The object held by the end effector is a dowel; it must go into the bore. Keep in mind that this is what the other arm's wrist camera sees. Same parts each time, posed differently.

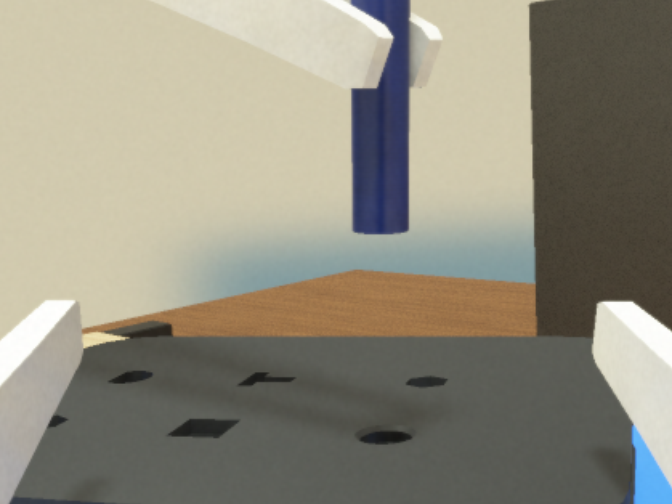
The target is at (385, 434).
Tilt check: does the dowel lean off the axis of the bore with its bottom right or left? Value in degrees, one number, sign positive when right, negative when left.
-3.2

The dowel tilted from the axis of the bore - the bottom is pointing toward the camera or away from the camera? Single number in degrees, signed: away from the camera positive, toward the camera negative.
1.9

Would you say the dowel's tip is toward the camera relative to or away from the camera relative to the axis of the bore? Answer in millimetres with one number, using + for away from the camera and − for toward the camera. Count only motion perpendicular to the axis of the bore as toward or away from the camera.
-7.2

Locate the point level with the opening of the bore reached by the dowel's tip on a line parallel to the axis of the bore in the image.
(392, 451)

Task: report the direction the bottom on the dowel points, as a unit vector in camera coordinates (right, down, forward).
[0.02, 0.97, 0.25]

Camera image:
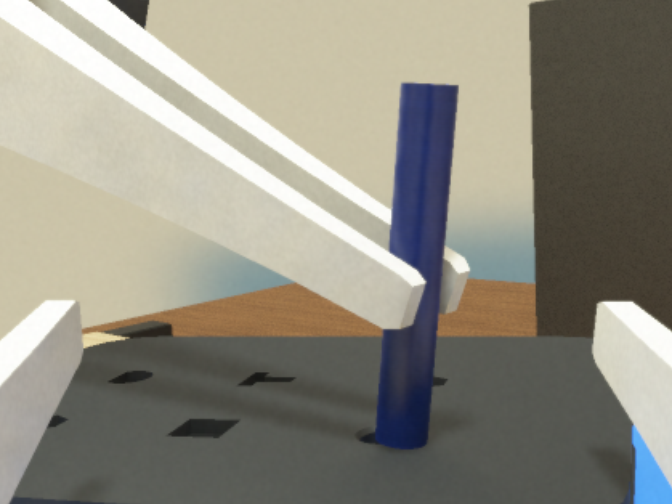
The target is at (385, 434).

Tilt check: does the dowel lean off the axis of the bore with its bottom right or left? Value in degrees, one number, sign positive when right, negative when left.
-7.2

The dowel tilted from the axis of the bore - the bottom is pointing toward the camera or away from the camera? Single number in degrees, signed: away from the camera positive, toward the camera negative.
2.4

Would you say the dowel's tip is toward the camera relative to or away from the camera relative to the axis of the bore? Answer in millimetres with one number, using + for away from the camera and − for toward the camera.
-4.3

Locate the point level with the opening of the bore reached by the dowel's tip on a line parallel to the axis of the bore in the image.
(401, 443)

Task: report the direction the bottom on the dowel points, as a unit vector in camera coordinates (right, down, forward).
[-0.05, 0.96, 0.26]

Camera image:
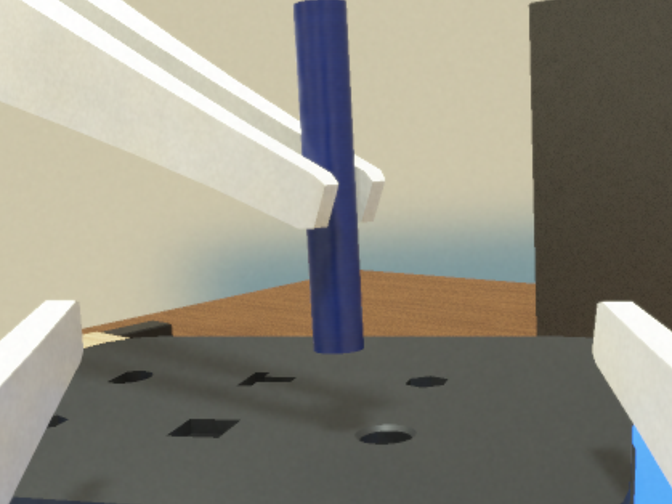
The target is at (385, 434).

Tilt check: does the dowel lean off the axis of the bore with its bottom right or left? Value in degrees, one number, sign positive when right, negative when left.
-0.6

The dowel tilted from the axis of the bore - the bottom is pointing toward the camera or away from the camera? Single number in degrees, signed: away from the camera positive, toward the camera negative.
-2.8

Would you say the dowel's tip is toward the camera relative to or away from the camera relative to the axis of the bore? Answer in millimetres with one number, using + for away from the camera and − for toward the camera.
2.5

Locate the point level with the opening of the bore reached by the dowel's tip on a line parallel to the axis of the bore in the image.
(344, 430)

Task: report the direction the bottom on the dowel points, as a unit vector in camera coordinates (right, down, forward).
[0.06, 0.98, 0.17]

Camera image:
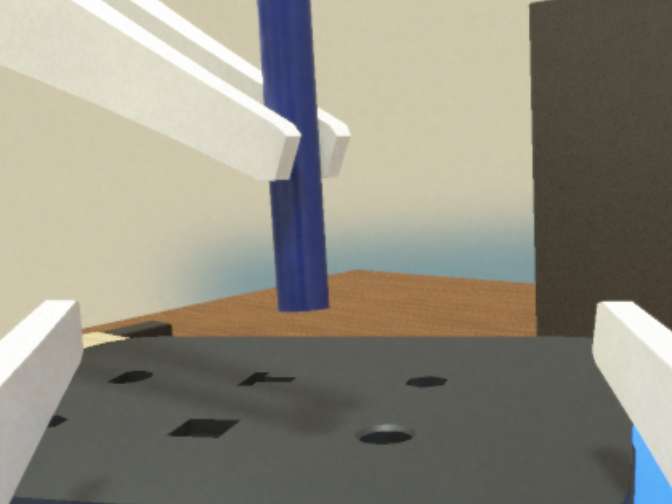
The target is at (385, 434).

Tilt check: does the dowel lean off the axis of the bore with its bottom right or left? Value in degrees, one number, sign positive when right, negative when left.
-0.4

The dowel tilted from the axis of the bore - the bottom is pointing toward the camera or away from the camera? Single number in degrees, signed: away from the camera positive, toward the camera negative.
-5.4

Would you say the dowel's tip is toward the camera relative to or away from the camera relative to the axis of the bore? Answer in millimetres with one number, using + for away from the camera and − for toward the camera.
0.2

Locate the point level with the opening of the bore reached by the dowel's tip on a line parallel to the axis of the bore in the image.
(313, 438)

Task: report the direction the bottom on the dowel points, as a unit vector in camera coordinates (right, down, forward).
[0.06, 0.99, 0.12]

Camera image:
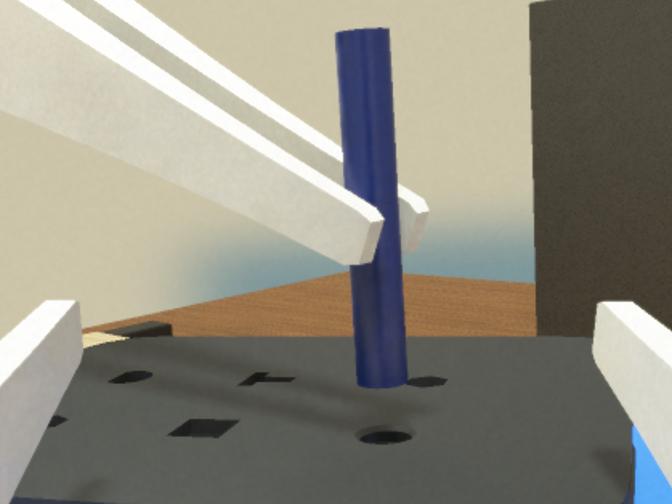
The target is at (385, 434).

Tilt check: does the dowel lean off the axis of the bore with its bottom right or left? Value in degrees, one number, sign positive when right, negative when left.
0.0

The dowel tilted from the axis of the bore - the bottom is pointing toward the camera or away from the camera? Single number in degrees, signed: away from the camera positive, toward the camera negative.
0.0

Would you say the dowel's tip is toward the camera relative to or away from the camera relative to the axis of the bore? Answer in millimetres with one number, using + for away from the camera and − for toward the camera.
0.0

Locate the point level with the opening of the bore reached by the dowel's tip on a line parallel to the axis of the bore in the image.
(385, 434)

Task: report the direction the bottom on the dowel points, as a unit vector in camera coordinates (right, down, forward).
[0.07, 0.97, 0.21]

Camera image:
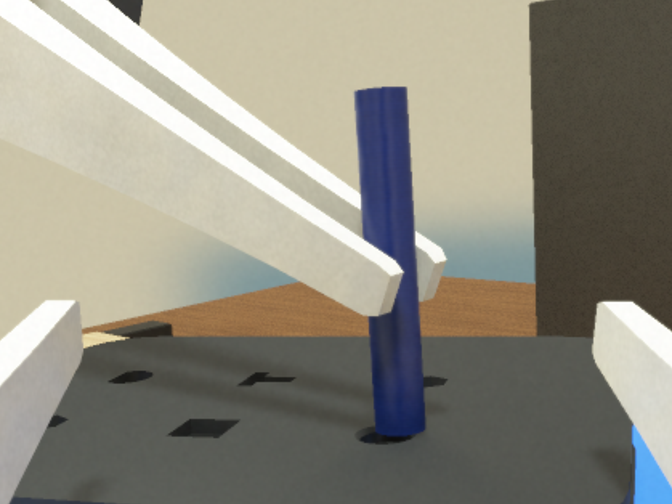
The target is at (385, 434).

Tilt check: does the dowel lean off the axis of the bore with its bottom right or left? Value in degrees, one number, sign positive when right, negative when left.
0.3

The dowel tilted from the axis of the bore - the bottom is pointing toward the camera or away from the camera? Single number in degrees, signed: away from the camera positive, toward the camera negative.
-3.1

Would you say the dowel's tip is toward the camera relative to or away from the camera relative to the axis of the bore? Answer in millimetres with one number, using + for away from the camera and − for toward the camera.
0.8

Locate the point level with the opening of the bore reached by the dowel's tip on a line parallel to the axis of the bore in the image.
(400, 431)

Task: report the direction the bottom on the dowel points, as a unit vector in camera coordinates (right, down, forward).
[0.07, 0.98, 0.16]

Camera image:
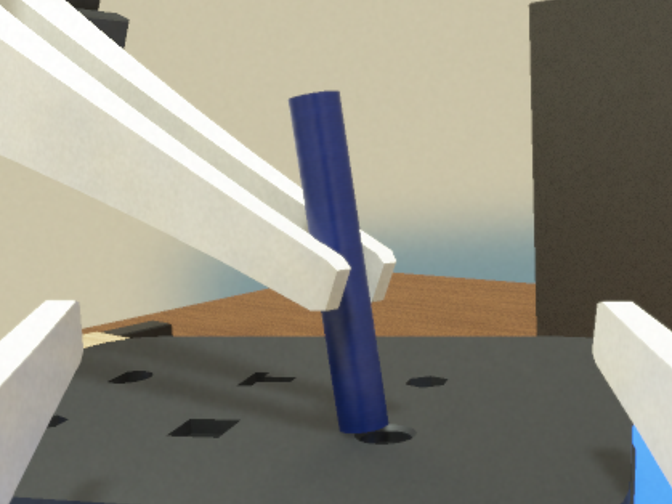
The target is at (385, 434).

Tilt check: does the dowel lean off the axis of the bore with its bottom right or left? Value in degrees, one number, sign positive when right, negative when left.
4.9

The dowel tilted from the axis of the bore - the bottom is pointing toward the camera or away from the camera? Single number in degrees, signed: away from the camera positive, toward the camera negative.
-4.2

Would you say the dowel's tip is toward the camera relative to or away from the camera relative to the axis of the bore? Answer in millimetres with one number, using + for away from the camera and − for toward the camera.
2.2

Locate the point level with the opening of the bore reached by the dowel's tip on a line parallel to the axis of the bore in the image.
(364, 430)

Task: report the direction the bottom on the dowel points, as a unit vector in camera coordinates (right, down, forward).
[0.16, 0.98, 0.14]

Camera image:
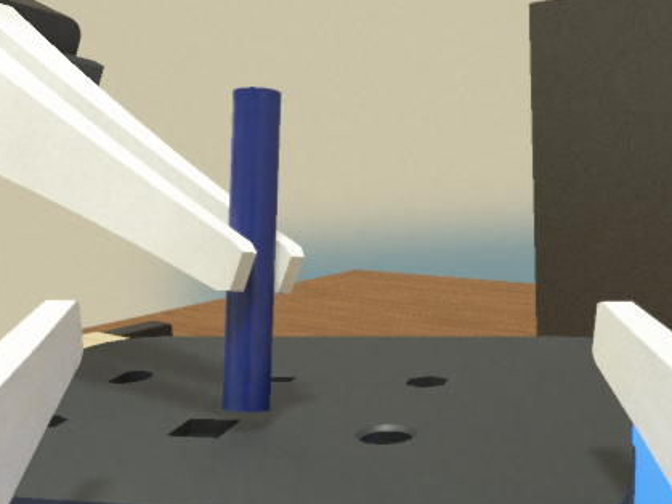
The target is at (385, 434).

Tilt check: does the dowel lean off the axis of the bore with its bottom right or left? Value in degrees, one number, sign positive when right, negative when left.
-6.4

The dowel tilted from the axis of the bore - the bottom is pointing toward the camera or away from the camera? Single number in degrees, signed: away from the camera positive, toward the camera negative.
-10.2

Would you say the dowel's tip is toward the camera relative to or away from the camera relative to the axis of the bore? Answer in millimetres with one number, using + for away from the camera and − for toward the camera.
8.3

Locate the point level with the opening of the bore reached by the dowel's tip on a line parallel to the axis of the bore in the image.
(247, 426)

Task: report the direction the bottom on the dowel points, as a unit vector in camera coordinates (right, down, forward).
[-0.04, 1.00, 0.04]
